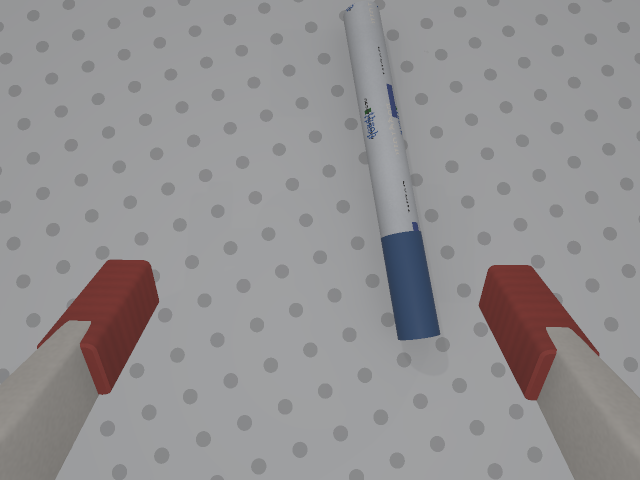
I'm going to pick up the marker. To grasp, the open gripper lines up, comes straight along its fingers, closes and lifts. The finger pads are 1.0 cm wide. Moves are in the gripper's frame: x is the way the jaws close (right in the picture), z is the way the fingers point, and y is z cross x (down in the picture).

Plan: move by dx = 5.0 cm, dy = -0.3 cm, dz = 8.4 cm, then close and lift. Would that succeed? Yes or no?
Yes
